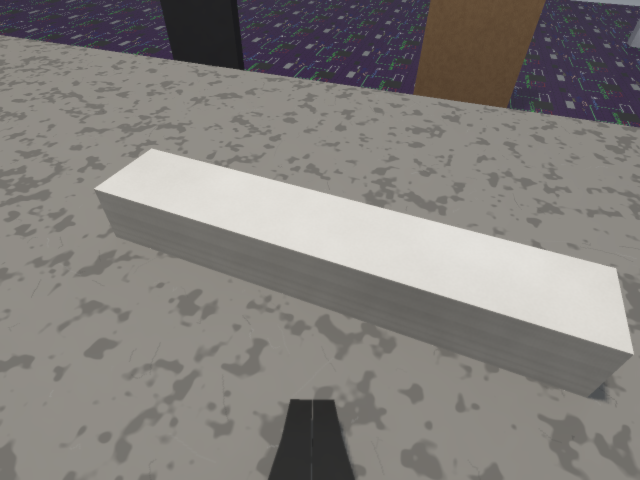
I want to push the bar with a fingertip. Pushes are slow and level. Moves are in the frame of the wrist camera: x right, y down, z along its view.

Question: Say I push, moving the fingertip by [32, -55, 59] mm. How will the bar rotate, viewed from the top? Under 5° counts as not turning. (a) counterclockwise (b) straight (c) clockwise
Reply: a
